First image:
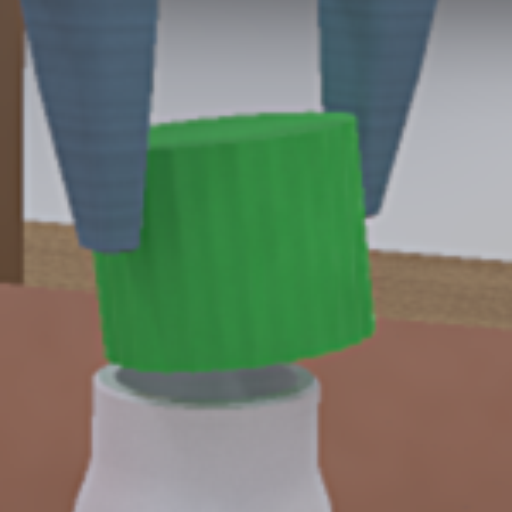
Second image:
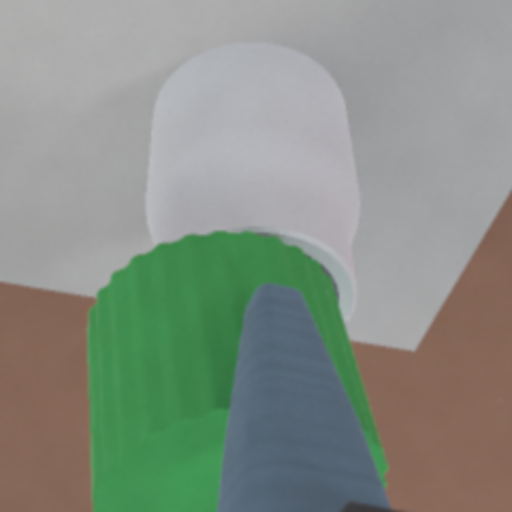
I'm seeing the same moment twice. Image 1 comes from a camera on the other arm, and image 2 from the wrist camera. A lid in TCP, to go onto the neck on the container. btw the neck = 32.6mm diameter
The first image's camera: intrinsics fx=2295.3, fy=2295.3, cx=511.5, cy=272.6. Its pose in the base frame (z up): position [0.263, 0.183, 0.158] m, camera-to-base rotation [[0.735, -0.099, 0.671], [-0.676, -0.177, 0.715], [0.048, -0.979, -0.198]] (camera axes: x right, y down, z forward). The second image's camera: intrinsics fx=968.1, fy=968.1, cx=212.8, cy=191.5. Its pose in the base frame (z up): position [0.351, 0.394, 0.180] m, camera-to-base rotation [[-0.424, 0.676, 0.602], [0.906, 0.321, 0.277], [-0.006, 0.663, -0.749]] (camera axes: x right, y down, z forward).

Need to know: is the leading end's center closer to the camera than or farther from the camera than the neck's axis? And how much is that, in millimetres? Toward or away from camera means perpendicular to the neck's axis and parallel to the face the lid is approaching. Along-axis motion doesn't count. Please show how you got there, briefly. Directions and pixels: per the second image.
The second image: leading end at [213, 323], neck at [256, 302]
The first image: leading end at [241, 342], neck at [206, 376]
Let g be the gap along the axis, d the offset away from the second image's camera, and s the offset to the right in the second image
s ≈ -6.8 mm
In the second image it looks 3.0 mm out along the axis: 0.74 g + 0.67 d + 0.02 s = 3.0
In the first image it looks 5.0 mm out along the axis: 0.97 g + 0.22 d + 0.12 s = 5.0
Solving: g = 6.6 mm, d = -2.6 mm
So: 2.6 mm closer

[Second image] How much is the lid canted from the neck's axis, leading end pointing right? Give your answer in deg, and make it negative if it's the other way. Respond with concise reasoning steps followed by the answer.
Leading end at [213, 323]
10 mm back along its center line: [221, 373]
If it were straight, that would be at [213, 375]
The difference has a component of 8.8 px right
At about 6.82 px/mm, that's 8.8 / 6.82 = 1.3 mm
Its rear end leans asin(1.3 / 10) = 7° that way, so its leading end points left
So: -7

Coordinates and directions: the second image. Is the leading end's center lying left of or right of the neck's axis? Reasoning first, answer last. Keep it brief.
Leading end at [213, 323], neck at [256, 302]
Gap along the axis ≈ 6.5 mm
Pushed straight on, it lands at [213, 291]
Its miss has a component of 42.3 px left
Scale that way ≈ 6.24 px/mm
Offset = 42.3 / 6.24 = 6.8 mm
So: left
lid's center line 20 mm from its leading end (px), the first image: [226, 204]
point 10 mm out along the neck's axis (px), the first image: [208, 309]
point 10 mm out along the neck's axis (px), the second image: [257, 351]
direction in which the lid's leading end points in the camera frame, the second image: [-0.12, -0.64, 0.76]
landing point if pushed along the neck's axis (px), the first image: [239, 386]

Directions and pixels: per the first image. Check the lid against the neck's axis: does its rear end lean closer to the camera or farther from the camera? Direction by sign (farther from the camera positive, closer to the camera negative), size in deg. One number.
2

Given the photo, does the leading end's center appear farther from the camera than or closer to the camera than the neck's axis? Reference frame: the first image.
closer

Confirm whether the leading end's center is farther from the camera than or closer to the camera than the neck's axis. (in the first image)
closer
